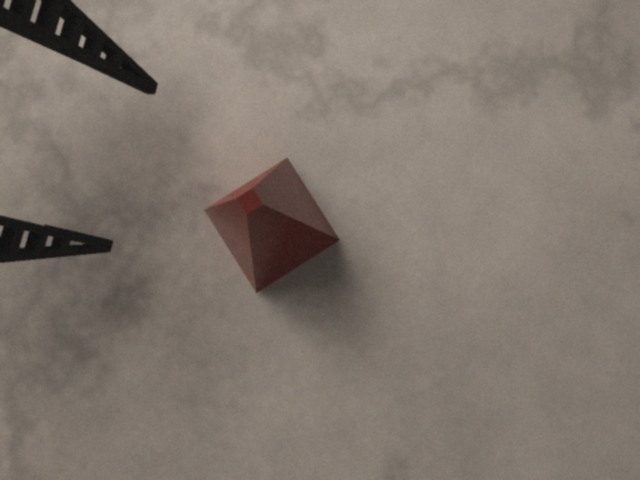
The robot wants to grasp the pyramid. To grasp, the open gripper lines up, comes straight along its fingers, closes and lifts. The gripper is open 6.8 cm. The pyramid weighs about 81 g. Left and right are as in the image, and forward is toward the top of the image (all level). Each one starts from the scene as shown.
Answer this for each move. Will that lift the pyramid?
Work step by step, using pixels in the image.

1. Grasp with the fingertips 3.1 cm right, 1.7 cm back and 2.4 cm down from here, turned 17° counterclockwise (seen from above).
Open fingertips: (207, 140) and (212, 278)
Their height above the table: 0.8 cm
Way in: clear.
The fingers overlap it by 0.4 cm from their tips.
They only catch its edge, so the first finger pushes it aside.
Answer: No.

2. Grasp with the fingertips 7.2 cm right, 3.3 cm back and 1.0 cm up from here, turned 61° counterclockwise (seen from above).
Open fingertips: (232, 184) and (346, 294)
Their height above the table: 4.2 cm
Way in: clear.
The fingers overlap it by 2.4 cm from their tips.
Width at the pads: 3.1 cm
Once gripped, the pads press on it about 15° from head-on.
Weight: about 81 g
Center of mass: (267, 219)
The pads can hold that.
Answer: Yes.

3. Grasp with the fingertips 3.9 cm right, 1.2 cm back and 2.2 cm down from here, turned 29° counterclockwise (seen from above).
Open fingertips: (209, 132) and (243, 266)
Their height above the table: 1.0 cm
Way in: a finger hits the pyramid at (244, 266).
Answer: No.

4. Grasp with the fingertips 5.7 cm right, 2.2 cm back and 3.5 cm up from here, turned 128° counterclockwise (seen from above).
Open fingertips: (167, 239) and (329, 171)
Their height above the table: 6.6 cm
Way in: clear.
The fingers overlap it by 1.9 cm from their tips.
Width at the pads: 2.0 cm
Once gripped, the pads press on it about 15° from head-on.
Weight: about 81 g
Center of mass: (267, 219)
The pads can hold that.
Answer: Yes.

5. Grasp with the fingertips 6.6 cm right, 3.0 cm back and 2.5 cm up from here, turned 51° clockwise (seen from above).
Open fingertips: (196, 262) and (350, 193)
Their height above the table: 5.7 cm
Way in: clear.
The fingers overlap it by 2.7 cm from their tips.
Width at the pads: 2.4 cm
Once gripped, the pads press on it about 15° from head-on.
Weight: about 81 g
Center of mass: (267, 219)
The pads can hold that.
Answer: Yes.

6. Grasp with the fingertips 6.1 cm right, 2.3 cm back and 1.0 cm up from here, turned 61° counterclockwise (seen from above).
Open fingertips: (209, 160) and (321, 269)
Their height above the table: 4.1 cm
Way in: clear.
The fingers overlap it by 2.4 cm from their tips.
Width at the pads: 3.2 cm
Once gripped, the pads press on it about 20° from head-on.
Weight: about 81 g
Center of mass: (267, 219)
The pads can hold that.
Answer: Yes.

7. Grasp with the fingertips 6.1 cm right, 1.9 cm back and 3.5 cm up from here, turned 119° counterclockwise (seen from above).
Open fingertips: (172, 221) and (342, 178)
Their height above the table: 6.7 cm
Way in: clear.
The fingers overlap it by 2.1 cm from their tips.
Width at the pads: 2.1 cm
Once gripped, the pads press on it about 20° from head-on.
Weight: about 81 g
Center of mass: (267, 219)
The pads can hold that.
Answer: Yes.

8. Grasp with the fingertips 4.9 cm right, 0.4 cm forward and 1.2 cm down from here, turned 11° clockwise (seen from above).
Open fingertips: (210, 227) and (274, 98)
Their height above the table: 2.0 cm
Way in: clear.
The fingers overlap it by 0.7 cm from their tips.
They meet a corner or a slope.
That's too steep for friction to hold.
Answer: No.
